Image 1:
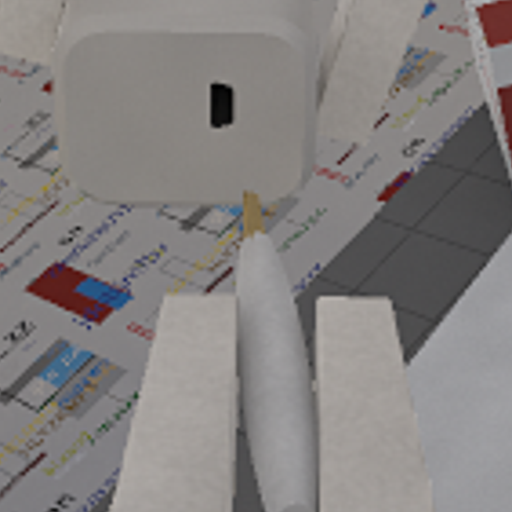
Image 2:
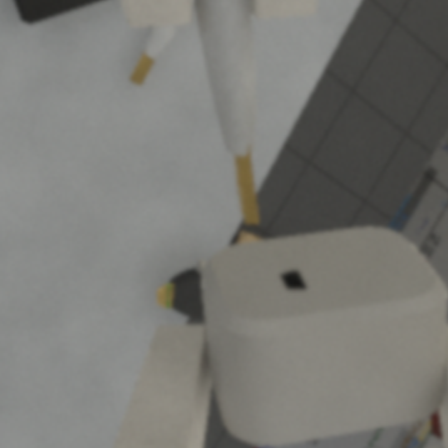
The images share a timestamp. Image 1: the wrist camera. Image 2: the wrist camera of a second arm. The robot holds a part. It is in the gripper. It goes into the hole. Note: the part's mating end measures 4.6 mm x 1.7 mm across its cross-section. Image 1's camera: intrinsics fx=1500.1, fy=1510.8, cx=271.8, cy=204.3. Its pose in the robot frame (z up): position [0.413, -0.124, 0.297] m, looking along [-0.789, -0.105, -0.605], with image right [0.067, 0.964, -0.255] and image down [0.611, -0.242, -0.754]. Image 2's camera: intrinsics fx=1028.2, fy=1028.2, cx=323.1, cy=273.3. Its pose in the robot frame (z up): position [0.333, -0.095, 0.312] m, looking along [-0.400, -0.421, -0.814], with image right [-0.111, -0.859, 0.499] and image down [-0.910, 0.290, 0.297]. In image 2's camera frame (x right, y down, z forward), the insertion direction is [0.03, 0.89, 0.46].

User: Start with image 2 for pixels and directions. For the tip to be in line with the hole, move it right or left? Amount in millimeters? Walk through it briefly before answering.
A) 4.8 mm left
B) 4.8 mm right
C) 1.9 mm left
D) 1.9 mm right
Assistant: Tip at (249, 215), hole at (293, 280)
Gap along the axis ≈ 4.7 mm
Pushed straight in, it lands at (251, 249)
Its miss has a component of 39.8 px left
Scale that way ≈ 8.24 px/mm
Offset = 39.8 / 8.24 = 4.8 mm
Answer: B
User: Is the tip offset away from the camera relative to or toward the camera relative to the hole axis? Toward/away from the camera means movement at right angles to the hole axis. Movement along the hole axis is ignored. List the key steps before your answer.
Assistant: Image 2: tip at (249, 215), hole at (293, 280)
Image 1: tip at (250, 209), hole at (222, 105)
Let g be the gap along the axis, d the offset away from image 2's camera, and s the offset to the right in image 2
s ≈ -4.8 mm
In image 2 it looks 8.3 mm out along the axis: 0.89 g + 0.46 d + 0.01 s = 8.3
In image 1 it looks 10.6 mm out along the axis: 0.49 g + 0.86 d - 0.12 s = 10.6
Solving: g = 4.8 mm, d = 8.9 mm
Answer: Away
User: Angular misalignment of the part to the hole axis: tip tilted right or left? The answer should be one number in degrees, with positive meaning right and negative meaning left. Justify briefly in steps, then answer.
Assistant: Tip at (249, 215)
20 mm back along its center line: (230, 63)
If it were straight, that would be at (238, 55)
The difference has a component of 8.8 px left
At about 8.86 px/mm, that's 8.8 / 8.86 = 1.0 mm
Its rear end leans asin(1.0 / 20) = 3° that way, so its tip points right
Answer: 3
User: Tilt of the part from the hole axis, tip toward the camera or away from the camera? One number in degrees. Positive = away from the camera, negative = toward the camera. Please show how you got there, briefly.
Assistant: Tip at (249, 215)
20 mm back along its center line: (230, 63)
If it were straight, that would be at (238, 55)
The difference has a component of 6.2 px toward the camera
At about 2.38 px/mm, that's 6.2 / 2.38 = 2.6 mm
Its rear end leans asin(2.6 / 20) = 7° that way, so its tip points away from the camera
Answer: 7
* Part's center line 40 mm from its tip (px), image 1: (282, 432)
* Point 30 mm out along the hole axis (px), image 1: (212, 276)
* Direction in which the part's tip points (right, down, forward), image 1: [-0.08, -0.44, 0.89]
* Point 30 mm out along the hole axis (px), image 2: (281, 25)
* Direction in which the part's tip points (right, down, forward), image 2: [0.07, 0.82, 0.57]
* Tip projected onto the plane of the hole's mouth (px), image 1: (251, 185)
